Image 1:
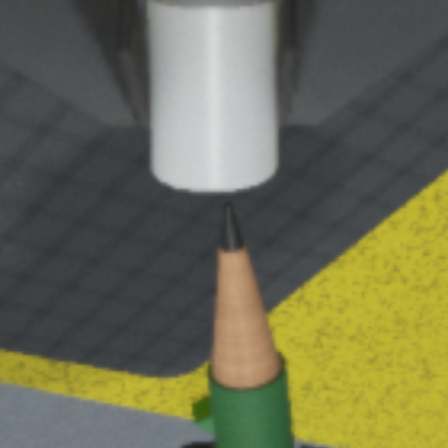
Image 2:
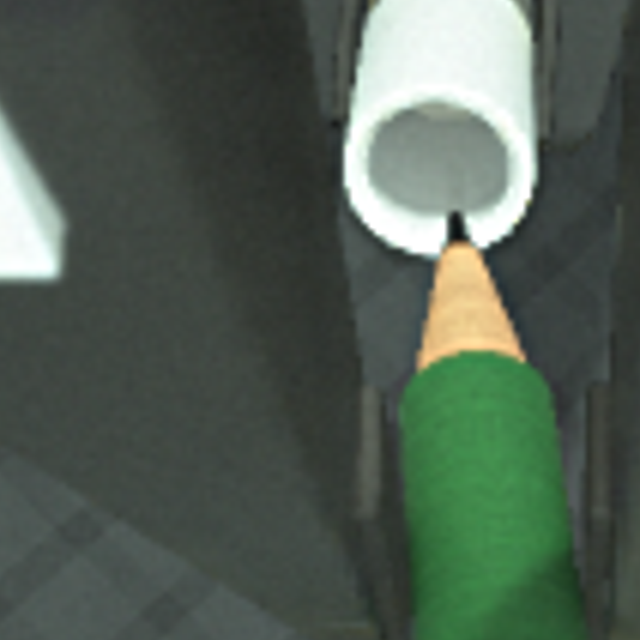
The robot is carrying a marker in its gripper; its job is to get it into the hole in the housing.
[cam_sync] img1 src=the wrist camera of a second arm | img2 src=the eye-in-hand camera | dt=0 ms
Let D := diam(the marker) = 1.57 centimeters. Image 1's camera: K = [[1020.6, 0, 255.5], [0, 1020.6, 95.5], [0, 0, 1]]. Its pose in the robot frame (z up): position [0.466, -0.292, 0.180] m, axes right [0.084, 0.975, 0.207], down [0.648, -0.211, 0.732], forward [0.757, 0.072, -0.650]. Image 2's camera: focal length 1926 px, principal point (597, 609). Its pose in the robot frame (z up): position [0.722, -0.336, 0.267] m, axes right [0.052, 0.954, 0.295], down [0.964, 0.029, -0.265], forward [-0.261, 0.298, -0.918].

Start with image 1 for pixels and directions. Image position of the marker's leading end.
(227, 204)
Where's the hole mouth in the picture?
(214, 169)
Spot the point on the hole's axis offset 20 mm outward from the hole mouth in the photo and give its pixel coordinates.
(215, 270)
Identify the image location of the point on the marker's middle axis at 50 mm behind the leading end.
(253, 429)
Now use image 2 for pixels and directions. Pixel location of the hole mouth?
(438, 175)
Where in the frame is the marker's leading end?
(455, 216)
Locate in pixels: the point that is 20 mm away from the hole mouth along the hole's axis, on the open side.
(431, 265)
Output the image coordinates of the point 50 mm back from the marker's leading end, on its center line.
(486, 508)
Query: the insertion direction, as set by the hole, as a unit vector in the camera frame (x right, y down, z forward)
[-0.02, -0.66, 0.75]
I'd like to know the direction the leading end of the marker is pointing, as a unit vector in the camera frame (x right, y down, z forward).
[-0.11, -0.71, 0.70]
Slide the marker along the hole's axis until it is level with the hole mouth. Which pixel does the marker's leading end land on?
(457, 185)
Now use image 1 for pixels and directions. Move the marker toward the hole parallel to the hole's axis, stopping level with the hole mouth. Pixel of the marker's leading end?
(227, 166)
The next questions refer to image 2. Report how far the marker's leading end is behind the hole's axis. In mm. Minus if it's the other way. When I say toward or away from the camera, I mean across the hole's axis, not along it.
1
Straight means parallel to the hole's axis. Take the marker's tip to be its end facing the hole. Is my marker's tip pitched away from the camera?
No.
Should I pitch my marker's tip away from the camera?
Yes.
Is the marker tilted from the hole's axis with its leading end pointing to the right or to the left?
Left
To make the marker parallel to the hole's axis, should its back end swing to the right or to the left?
Left
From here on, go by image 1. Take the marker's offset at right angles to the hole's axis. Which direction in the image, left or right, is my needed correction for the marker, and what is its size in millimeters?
Left, 2 mm
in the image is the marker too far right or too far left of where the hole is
too far right
